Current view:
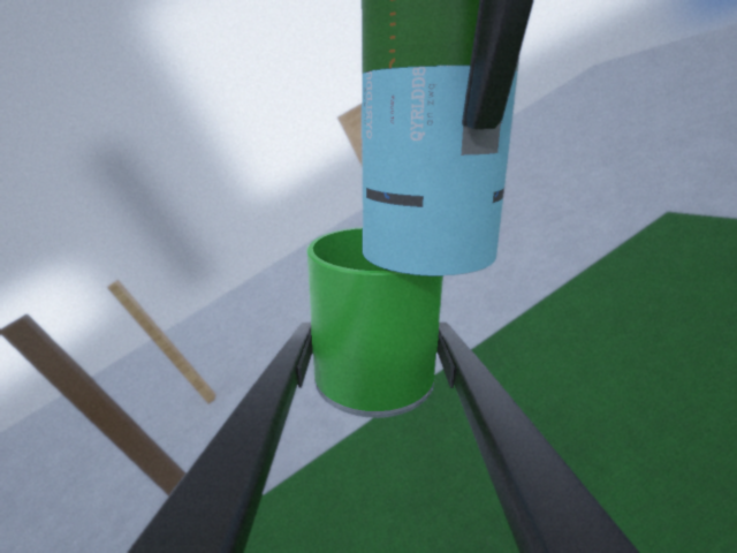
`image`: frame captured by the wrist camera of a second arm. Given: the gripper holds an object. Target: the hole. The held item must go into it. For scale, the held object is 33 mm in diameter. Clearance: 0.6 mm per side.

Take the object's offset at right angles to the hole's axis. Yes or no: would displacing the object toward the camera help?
No
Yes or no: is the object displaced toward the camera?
Yes
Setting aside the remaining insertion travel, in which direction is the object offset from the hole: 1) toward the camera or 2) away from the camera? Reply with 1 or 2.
1
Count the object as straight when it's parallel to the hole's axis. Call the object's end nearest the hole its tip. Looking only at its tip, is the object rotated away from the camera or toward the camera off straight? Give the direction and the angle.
Toward the camera, 2.2°
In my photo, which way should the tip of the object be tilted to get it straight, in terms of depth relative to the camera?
Away from the camera
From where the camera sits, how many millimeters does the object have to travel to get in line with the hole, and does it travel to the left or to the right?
13.7 mm, to the left
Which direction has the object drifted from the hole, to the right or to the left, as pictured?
It has drifted to the right.
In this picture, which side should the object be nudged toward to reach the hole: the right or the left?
It should be nudged toward the left.
